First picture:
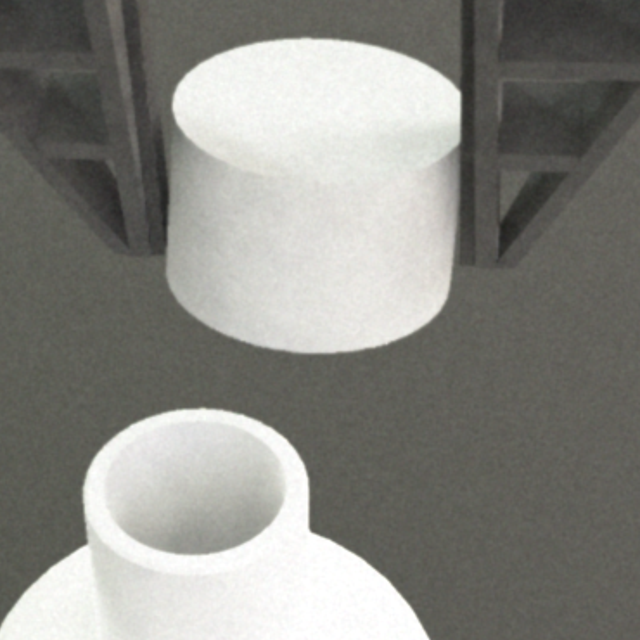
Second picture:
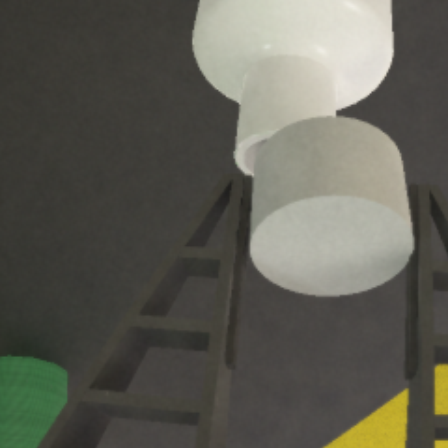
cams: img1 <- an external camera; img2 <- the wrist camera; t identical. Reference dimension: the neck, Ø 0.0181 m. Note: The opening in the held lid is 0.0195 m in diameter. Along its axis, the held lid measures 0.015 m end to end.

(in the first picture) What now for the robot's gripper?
Swing the held lid's tail end 5 deg left and 11 deg to the near side, pivoting on its leading end. Shift the held lid 10 mm left and 13 mm to the near side. Then slide it straight on.
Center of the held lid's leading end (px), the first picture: [306, 276]
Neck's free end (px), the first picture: [195, 486]
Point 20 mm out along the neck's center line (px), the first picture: [184, 308]
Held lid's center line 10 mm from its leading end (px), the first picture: [315, 168]
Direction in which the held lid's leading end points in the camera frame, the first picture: [0.01, 0.80, 0.60]
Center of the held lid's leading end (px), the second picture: [328, 170]
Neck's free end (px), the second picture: [284, 161]
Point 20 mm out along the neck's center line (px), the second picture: [277, 262]
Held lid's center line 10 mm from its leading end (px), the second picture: [330, 220]
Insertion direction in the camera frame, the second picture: [0.05, -0.89, 0.45]
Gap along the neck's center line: 11 mm
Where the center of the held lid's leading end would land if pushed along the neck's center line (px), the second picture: [329, 115]
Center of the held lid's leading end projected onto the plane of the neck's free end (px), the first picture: [308, 369]
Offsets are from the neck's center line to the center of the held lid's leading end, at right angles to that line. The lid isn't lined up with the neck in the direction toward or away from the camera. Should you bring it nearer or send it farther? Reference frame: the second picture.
Farther
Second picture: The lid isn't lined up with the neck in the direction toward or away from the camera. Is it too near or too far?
Too near
